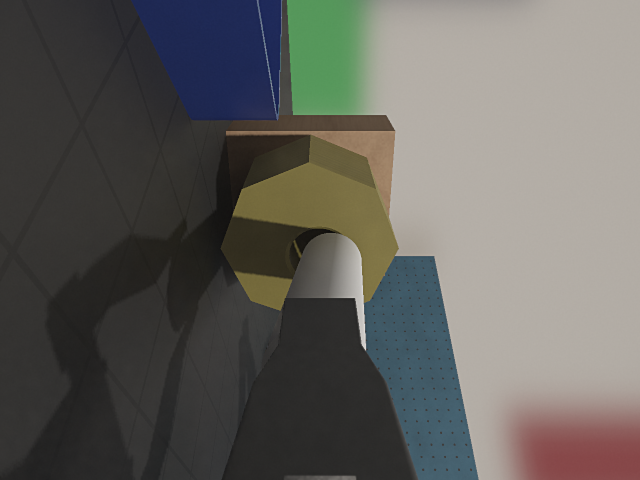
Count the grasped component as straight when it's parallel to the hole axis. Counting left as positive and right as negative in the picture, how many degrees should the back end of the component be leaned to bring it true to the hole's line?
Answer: -4°
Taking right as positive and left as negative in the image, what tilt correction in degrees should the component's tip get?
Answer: -4°
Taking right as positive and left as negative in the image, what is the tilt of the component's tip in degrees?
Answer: 4°
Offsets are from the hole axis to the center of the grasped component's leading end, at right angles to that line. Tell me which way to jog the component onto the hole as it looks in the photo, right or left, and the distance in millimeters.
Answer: Left, 6 millimeters
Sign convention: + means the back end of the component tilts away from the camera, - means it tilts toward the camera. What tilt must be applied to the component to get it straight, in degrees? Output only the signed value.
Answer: +13
